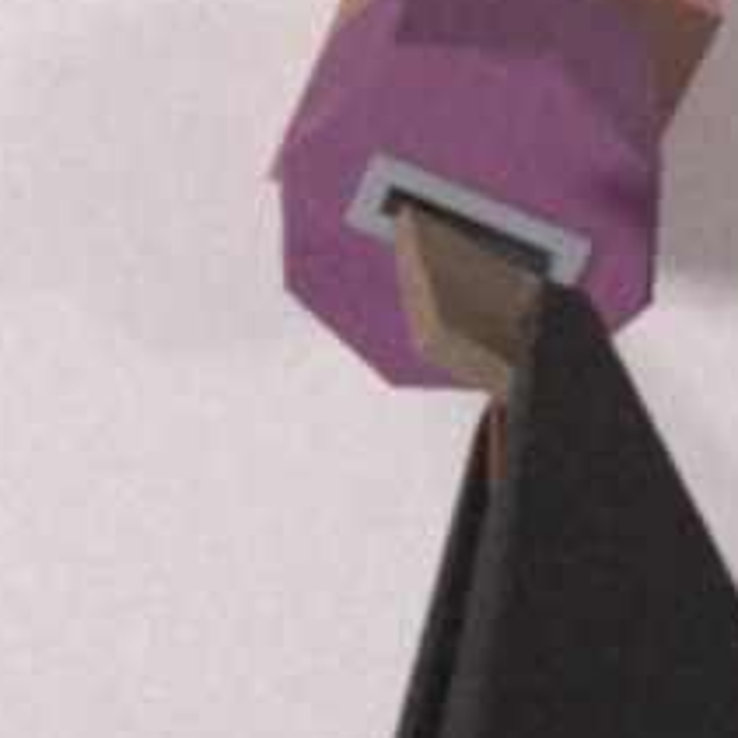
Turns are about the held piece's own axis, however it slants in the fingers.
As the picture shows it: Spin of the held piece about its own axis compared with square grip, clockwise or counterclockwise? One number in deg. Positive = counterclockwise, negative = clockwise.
-14
